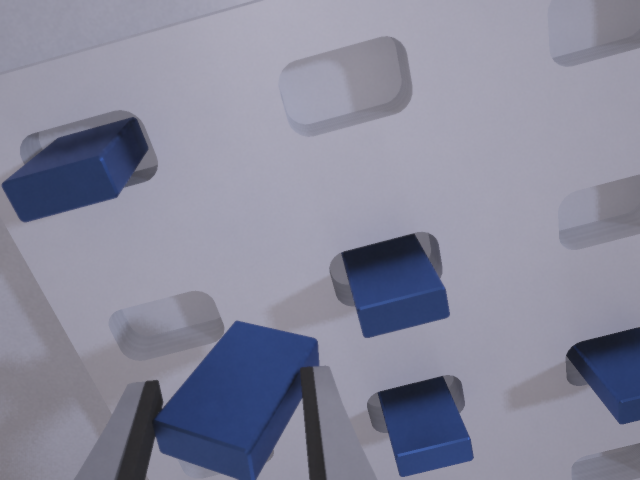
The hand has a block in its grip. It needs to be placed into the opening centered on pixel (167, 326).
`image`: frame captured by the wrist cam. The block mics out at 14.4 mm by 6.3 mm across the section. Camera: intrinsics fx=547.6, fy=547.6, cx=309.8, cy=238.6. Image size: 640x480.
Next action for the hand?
Tilt the block's tail end 25.5° right and 9.7° to the near side, pivoting on its leading end. Roll it 11.5° counterclockwise, as seen from its tail end. Move the block 18.7 mm left and 10.1 mm to the far side. Then push it straight in.

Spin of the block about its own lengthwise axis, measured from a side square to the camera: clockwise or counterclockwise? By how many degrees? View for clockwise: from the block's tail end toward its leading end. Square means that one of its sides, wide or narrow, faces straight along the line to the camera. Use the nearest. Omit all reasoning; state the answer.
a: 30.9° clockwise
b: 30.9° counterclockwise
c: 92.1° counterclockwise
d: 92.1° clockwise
b
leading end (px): (277, 343)
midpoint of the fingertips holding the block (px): (231, 383)
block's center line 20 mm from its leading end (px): (209, 440)
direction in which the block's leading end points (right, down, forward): [0.38, -0.47, 0.79]
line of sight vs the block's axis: 48.1°

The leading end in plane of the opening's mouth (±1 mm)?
no
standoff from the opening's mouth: 15.4 mm
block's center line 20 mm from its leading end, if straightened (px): (280, 441)
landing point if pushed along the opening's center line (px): (275, 291)
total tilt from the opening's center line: 27.2°
